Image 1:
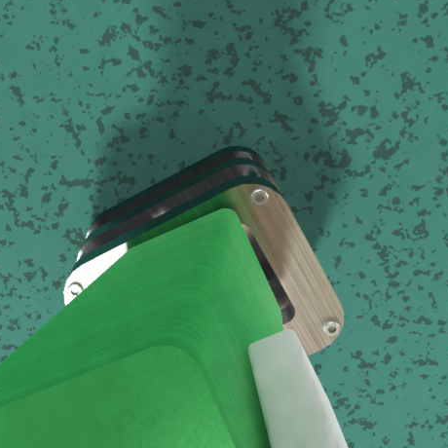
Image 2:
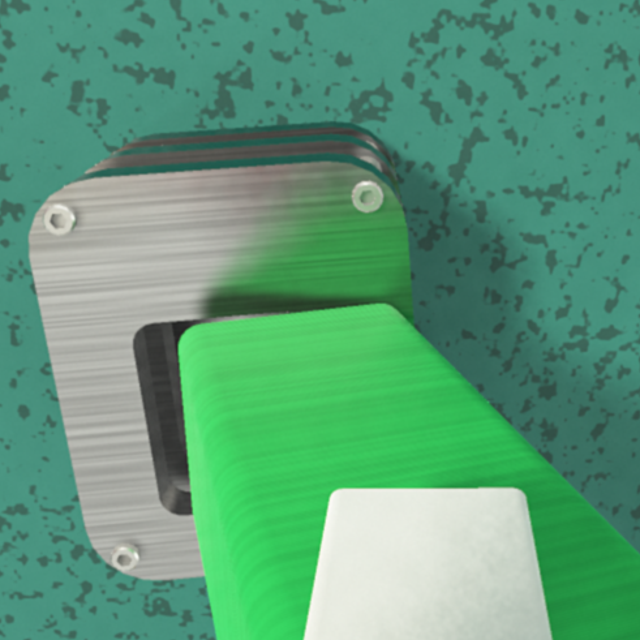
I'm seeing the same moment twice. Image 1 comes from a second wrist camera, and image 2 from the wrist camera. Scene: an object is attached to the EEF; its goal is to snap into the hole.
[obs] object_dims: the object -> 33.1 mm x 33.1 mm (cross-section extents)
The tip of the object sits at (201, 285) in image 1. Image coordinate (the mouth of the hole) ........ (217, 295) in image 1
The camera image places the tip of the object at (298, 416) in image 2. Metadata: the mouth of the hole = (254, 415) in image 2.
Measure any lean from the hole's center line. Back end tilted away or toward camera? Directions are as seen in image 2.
toward
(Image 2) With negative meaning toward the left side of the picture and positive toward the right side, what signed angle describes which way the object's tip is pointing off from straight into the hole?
-14.5°
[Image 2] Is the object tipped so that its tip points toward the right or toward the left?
Its tip points toward the left.
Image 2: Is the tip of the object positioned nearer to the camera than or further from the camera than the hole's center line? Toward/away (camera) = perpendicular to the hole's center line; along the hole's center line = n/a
nearer
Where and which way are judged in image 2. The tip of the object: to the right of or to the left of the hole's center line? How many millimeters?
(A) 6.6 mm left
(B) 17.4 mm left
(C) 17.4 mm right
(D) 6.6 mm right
D
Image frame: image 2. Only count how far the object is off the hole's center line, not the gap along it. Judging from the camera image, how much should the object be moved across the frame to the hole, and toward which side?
6.6 mm toward the left
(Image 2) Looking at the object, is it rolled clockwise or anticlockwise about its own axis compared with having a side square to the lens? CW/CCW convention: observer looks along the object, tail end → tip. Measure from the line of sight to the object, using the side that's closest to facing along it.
clockwise
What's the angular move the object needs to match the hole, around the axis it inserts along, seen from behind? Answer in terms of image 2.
3.4 degrees counterclockwise
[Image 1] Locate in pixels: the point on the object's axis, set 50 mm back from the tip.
(170, 366)
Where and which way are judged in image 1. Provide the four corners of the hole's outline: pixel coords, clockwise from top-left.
(135, 273), (244, 218), (299, 317), (194, 366)
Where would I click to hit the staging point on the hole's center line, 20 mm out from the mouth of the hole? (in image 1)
(223, 338)
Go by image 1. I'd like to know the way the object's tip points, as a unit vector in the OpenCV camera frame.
[0.17, -0.04, 0.98]
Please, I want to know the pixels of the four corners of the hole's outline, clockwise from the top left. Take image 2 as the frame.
(128, 324), (352, 306), (369, 497), (162, 517)
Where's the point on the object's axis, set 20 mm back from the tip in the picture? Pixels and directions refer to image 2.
(329, 478)
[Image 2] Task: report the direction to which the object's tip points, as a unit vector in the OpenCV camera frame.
[-0.35, -0.26, 0.90]
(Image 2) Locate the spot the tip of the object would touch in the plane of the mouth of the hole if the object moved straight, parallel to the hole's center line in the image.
(300, 402)
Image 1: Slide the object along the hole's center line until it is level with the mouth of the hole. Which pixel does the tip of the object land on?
(200, 276)
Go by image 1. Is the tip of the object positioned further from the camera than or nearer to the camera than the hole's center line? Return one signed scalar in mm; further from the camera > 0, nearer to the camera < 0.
-6.1
